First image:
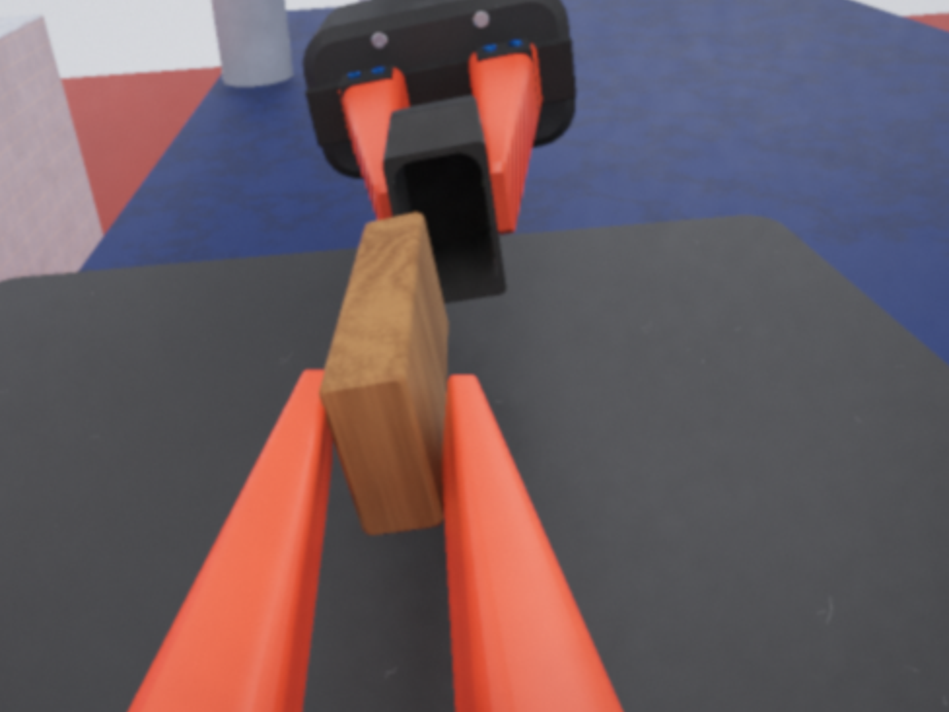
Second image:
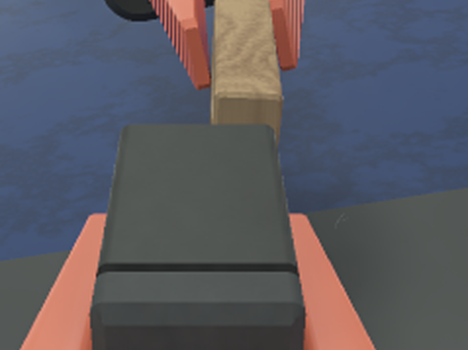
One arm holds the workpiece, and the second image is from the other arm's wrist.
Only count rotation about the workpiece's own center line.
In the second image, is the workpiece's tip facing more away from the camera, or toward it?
toward

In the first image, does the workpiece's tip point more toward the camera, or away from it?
away

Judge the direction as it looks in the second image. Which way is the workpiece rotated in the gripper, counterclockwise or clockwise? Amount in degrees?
clockwise, 15 degrees

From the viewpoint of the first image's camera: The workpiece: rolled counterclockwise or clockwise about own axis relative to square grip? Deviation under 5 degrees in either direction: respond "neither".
counterclockwise
